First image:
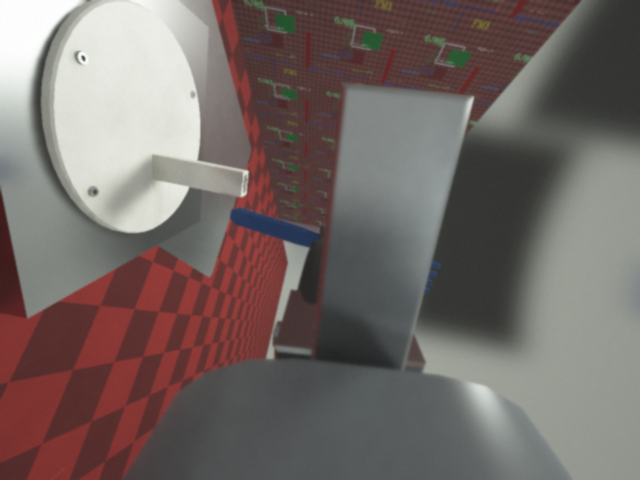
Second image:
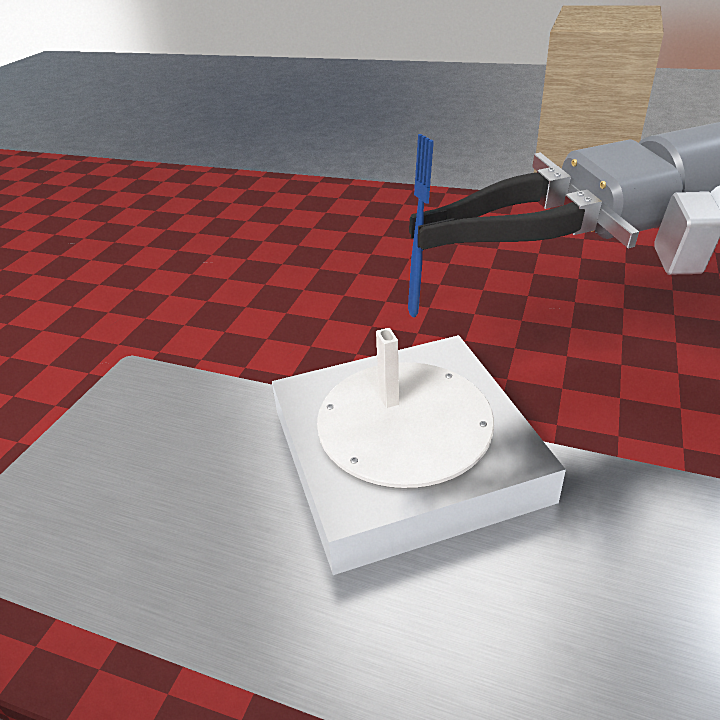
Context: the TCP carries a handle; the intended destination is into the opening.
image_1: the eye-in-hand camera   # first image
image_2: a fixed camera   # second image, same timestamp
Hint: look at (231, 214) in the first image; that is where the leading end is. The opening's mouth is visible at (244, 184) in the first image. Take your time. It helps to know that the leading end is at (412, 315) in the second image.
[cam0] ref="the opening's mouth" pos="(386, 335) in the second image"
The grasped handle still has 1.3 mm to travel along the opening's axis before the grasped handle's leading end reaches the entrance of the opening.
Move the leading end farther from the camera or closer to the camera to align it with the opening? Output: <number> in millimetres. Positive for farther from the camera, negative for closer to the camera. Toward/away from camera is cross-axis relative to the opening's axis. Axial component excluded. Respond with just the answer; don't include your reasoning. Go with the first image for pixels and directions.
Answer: 20.3
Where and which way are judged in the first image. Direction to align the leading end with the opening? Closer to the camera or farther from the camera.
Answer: Farther
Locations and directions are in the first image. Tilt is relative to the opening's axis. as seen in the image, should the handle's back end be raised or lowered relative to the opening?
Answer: it should be raised.
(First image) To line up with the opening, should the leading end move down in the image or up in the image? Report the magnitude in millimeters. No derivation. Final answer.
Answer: 19.6 mm up
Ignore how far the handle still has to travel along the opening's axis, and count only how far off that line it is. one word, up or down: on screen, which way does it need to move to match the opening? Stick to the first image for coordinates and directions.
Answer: up
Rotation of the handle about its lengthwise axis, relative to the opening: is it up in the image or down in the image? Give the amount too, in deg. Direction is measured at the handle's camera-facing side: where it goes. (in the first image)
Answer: 1 degree down
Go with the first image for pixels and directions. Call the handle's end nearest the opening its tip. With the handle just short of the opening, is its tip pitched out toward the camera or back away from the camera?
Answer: Back away from the camera
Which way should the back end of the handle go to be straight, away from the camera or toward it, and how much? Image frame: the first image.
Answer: Away from the camera, 5 degrees.
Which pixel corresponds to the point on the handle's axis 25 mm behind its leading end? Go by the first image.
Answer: (271, 226)
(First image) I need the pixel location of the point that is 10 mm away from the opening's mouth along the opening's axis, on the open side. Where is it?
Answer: (260, 187)
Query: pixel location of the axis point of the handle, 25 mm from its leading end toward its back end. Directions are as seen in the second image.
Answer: (415, 282)
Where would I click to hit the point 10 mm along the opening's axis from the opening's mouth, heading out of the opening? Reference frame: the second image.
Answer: (386, 323)
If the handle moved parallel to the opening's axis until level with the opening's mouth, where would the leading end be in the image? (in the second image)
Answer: (412, 316)
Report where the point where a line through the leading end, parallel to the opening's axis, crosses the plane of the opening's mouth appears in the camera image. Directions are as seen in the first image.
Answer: (229, 213)
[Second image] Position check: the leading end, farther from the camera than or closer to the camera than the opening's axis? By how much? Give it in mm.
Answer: 21.7 mm farther
